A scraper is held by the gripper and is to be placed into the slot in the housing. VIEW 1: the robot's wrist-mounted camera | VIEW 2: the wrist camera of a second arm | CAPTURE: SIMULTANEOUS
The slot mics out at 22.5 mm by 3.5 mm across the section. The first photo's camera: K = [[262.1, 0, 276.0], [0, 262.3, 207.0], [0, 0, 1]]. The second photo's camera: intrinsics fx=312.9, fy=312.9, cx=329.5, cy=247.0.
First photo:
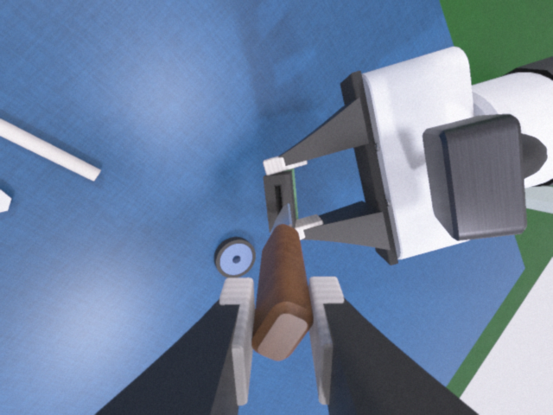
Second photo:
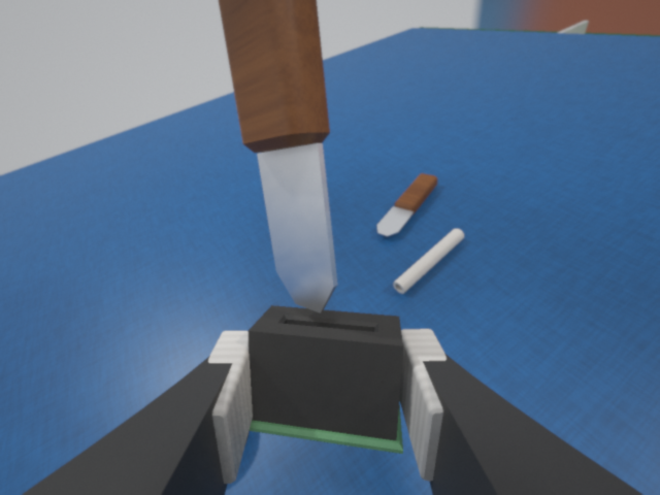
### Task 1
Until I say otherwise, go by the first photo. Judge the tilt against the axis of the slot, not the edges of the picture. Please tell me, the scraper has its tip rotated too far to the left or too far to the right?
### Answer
Too far to the left.

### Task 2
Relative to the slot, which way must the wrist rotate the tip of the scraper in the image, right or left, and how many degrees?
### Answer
Right, 6.2 degrees

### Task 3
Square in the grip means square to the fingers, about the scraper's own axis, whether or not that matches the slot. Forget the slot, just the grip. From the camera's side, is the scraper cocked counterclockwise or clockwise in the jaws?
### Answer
clockwise

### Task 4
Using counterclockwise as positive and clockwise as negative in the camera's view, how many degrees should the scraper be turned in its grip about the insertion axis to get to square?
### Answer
+29.2°

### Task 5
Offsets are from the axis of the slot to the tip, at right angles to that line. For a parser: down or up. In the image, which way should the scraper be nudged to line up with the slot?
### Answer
up

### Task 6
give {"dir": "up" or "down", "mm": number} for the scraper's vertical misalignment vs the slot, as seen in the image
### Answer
{"dir": "down", "mm": 5}

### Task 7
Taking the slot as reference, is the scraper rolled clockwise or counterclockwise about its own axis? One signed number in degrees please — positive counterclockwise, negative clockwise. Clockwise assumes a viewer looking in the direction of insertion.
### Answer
-34.4

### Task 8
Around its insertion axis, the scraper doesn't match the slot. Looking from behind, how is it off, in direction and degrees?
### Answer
Clockwise by 34.4°

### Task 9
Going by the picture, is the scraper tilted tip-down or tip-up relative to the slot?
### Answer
tip-up

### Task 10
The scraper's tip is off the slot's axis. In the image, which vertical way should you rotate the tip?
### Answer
Down

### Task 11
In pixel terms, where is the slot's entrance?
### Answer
(279, 204)

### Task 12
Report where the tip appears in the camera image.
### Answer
(279, 213)

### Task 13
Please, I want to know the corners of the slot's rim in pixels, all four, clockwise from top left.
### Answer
(274, 186), (280, 185), (283, 221), (278, 222)

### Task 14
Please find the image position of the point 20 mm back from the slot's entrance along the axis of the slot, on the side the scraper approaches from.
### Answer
(275, 212)

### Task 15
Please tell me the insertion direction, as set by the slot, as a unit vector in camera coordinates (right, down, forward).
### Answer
[0.11, -0.23, 0.97]

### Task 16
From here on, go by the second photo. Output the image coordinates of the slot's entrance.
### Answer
(328, 322)

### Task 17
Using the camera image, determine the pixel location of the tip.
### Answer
(308, 308)

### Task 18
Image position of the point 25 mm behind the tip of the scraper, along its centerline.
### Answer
(294, 206)

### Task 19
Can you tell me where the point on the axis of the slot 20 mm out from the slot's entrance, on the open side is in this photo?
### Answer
(330, 242)

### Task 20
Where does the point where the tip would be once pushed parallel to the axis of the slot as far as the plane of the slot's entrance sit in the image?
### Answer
(308, 321)

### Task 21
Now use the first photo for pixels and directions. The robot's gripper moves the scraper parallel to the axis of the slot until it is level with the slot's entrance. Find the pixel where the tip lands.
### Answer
(280, 212)
